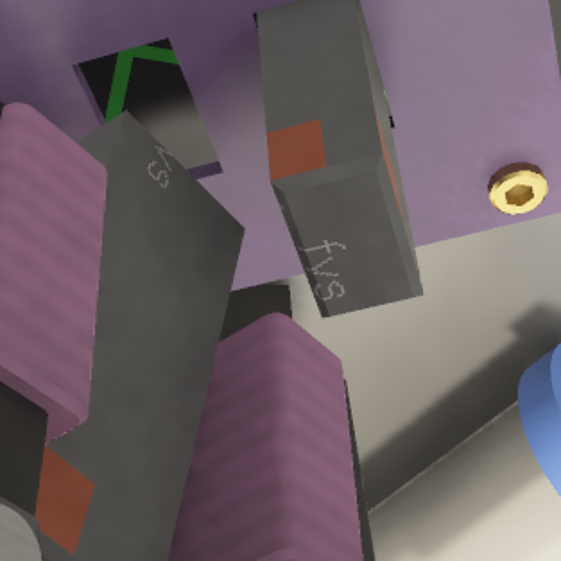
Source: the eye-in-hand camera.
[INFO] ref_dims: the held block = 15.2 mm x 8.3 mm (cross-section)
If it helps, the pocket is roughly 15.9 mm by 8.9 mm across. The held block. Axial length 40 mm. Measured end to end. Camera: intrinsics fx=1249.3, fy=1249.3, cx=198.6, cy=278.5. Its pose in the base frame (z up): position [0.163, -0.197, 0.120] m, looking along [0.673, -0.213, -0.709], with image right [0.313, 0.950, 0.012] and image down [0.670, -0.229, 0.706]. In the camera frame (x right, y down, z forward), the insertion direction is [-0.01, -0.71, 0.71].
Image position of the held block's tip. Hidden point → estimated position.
(154, 185)
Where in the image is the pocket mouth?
(150, 121)
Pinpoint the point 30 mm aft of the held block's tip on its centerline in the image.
(65, 460)
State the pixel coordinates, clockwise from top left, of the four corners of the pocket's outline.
(71, 65), (168, 37), (223, 172), (134, 195)
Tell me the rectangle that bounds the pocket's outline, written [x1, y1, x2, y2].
[71, 37, 223, 195]
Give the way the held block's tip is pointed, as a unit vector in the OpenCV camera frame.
[0.18, -0.69, 0.70]
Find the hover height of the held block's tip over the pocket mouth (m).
0.0081 m
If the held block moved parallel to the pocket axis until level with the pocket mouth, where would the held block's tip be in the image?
(155, 127)
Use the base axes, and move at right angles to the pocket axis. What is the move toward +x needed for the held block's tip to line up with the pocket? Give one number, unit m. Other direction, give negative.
-0.0009
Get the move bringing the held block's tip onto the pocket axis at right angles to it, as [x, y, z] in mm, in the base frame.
[-0.9, -0.2, 0.0]
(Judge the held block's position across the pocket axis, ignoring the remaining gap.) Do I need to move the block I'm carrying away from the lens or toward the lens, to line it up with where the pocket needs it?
I need to move it toward the lens.
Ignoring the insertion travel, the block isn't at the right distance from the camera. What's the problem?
It's too far from the camera.
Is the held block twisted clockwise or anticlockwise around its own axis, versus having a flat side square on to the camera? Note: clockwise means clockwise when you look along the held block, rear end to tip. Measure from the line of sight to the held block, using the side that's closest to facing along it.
Clockwise
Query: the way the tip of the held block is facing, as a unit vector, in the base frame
[0.06, 0.18, -0.98]
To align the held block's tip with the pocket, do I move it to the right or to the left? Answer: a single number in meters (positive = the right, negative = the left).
-0.0005
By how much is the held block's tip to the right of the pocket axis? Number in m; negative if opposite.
0.0005
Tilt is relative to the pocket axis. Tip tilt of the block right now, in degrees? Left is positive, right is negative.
-11°
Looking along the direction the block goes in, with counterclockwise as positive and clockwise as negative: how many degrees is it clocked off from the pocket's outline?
23°
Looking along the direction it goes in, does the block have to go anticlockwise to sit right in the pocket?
No
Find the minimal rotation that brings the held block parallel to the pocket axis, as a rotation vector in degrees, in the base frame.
[-11, 4, 0]
